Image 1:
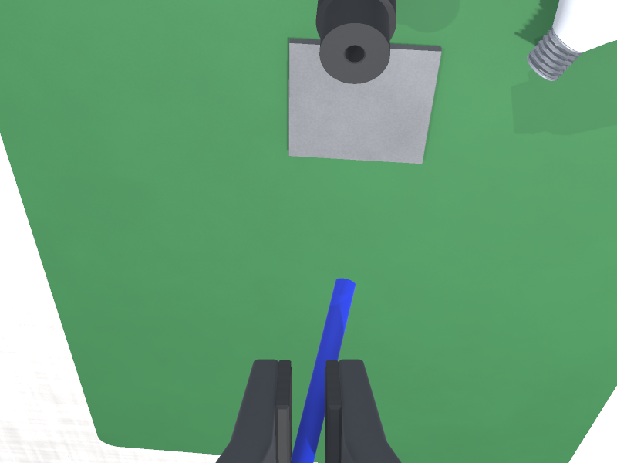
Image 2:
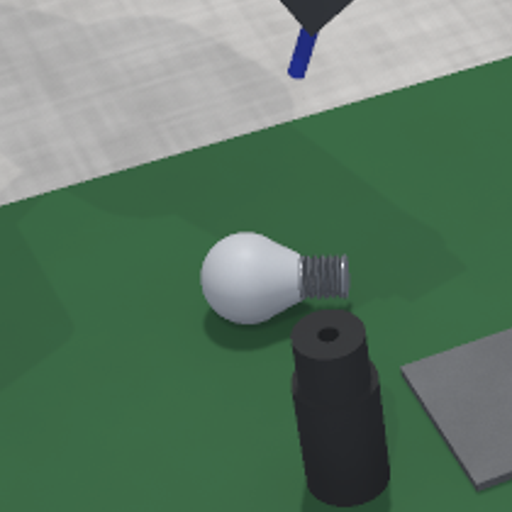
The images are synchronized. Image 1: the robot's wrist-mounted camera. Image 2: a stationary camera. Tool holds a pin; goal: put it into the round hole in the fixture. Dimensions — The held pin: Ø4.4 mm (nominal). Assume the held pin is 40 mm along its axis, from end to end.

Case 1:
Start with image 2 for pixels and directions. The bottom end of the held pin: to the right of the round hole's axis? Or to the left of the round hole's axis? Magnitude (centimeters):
right, 0.1 cm

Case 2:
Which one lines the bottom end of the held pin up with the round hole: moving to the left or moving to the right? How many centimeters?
left, 0.1 cm

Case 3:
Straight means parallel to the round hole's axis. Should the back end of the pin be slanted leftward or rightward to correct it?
It should be slanted leftward.

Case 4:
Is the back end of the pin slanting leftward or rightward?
It slants rightward.

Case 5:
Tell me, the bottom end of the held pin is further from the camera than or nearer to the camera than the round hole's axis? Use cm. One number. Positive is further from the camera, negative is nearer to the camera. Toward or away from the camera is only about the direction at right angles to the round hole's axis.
0.0

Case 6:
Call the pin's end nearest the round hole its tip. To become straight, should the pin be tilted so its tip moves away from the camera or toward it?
It should be tilted so its tip moves toward the camera.

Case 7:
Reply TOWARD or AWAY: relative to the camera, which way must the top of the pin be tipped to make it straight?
AWAY
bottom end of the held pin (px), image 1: [345, 282]
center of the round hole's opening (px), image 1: [354, 54]
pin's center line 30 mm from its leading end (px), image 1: [311, 421]
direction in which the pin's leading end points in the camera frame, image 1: [0.24, -0.88, 0.42]
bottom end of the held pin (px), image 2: [296, 73]
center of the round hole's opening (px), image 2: [328, 334]
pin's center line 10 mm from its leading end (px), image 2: [306, 41]
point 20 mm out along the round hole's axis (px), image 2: [320, 277]
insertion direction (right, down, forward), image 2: [0.03, 0.68, 0.73]
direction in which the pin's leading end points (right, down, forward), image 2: [-0.32, 0.63, 0.71]
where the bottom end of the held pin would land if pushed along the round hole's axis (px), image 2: [332, 332]
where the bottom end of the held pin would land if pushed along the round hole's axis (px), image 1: [354, 58]
